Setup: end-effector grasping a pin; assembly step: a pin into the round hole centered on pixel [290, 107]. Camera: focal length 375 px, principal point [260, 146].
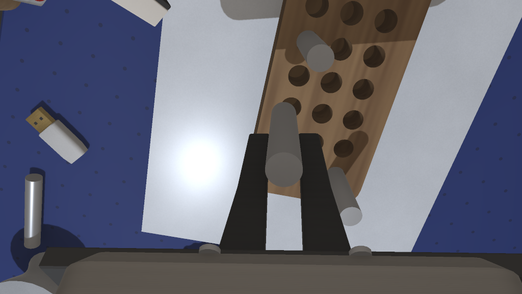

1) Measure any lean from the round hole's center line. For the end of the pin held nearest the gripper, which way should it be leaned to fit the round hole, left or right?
right
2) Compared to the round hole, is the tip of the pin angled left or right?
Right.
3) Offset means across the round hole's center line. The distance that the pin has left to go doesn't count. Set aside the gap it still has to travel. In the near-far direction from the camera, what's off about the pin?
It's too near the camera.
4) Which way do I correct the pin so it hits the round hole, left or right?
right
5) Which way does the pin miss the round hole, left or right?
left
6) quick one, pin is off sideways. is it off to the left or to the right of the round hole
to the left
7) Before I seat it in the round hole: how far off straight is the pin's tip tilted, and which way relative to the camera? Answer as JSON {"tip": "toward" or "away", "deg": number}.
{"tip": "away", "deg": 5}
